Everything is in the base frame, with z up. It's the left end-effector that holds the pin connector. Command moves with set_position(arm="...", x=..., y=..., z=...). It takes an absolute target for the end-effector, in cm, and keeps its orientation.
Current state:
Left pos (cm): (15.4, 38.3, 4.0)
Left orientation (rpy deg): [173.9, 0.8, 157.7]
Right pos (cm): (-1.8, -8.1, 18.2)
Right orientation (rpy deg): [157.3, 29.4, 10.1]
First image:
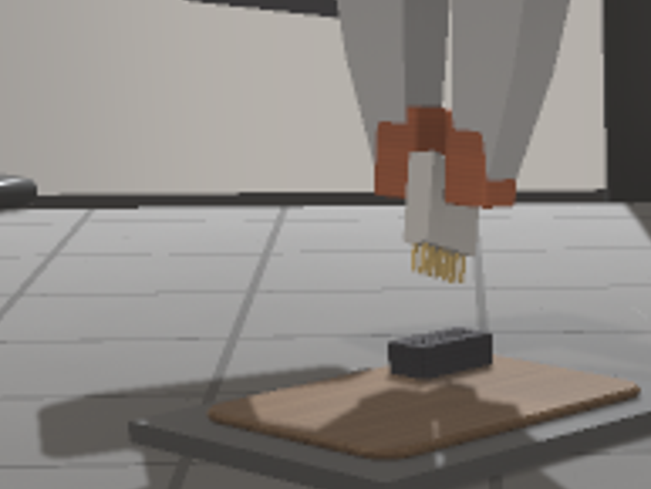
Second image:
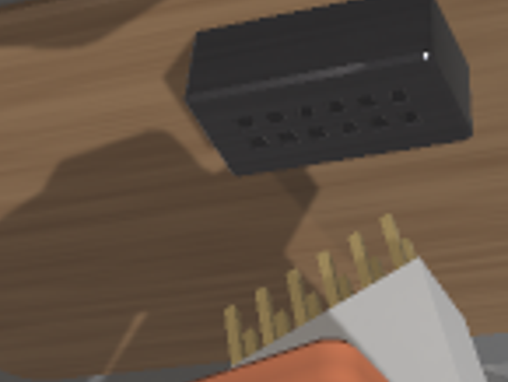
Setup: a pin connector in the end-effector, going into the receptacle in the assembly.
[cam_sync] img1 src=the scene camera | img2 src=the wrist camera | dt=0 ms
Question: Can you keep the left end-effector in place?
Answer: set_position(arm="left", x=15.4, y=38.3, z=4.0)
